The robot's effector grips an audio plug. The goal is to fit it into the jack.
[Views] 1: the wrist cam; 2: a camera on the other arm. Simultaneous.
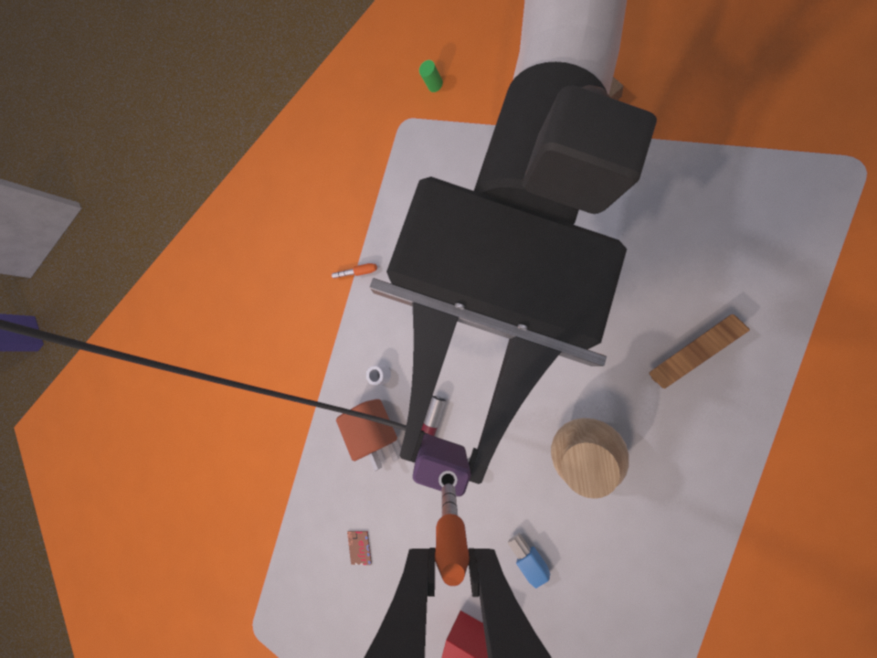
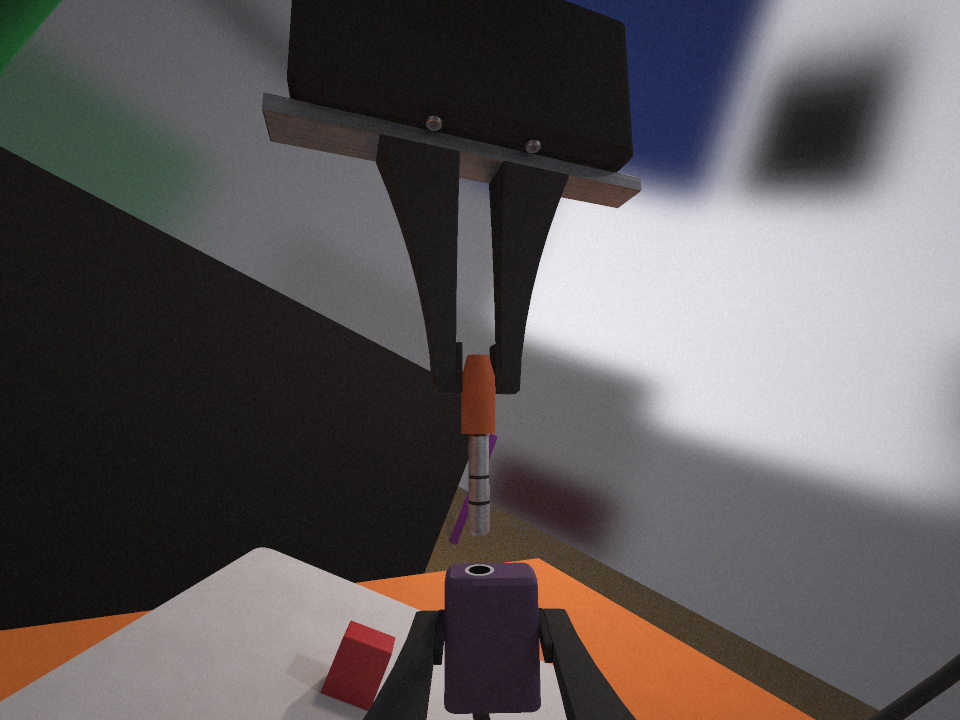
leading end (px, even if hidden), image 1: [448, 490]
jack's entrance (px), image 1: [447, 480]
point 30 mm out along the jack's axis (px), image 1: [449, 513]
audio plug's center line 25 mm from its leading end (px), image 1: [450, 520]
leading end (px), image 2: [479, 533]
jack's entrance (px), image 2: [479, 570]
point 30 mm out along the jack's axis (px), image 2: [478, 466]
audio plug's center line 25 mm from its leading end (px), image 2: [478, 449]
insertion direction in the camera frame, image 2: [0.01, 0.99, -0.13]
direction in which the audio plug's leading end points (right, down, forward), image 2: [0.01, 0.99, -0.13]
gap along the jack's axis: 10.3 mm
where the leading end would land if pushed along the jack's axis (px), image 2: [479, 570]
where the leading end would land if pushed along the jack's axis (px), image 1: [447, 479]
